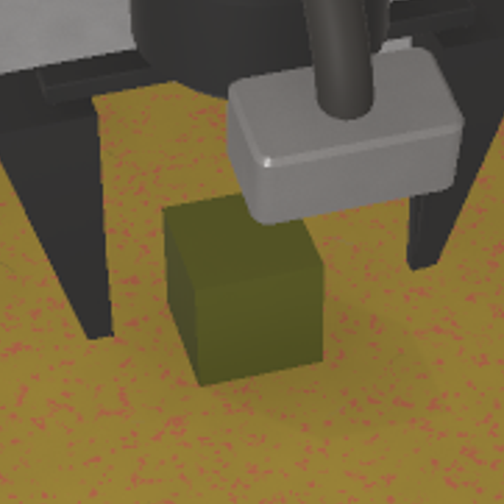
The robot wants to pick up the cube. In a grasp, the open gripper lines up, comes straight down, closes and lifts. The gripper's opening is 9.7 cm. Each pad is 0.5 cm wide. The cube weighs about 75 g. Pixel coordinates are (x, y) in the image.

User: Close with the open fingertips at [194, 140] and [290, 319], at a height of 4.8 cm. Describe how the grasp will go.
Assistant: The fingers miss it, and close on air.
